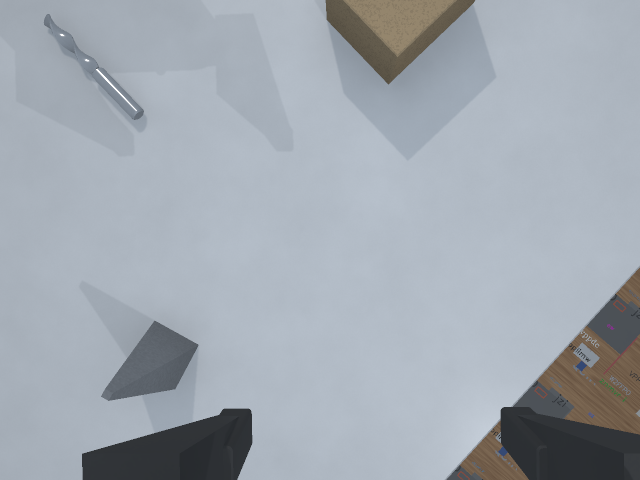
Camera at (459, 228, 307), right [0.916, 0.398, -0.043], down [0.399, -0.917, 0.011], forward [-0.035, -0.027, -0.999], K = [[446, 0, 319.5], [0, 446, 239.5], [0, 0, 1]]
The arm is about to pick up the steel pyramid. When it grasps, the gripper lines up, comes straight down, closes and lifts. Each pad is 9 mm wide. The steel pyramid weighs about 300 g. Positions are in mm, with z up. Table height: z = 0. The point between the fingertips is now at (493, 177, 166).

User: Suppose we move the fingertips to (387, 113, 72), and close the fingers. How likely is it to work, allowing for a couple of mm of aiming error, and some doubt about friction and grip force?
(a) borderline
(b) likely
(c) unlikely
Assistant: c

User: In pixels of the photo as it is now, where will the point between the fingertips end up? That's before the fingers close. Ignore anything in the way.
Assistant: (132, 377)

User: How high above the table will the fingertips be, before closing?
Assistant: 72 mm

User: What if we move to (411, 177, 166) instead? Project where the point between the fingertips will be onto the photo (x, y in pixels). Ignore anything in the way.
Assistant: (140, 320)

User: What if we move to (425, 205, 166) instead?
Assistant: (212, 257)
